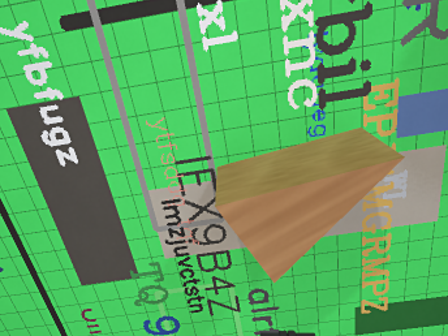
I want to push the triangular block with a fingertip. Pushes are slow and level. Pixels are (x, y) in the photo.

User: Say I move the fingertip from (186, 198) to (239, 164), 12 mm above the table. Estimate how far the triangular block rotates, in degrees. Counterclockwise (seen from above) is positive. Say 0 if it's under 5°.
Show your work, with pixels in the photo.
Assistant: In the photo, it goes mostly right.
The center of mass is at (285, 195). Projected to the push's height, it's at (282, 187).
The push's line passes above the center of mass.
Pushing right, above the center of mass, turns it clockwise.
Answer: -34
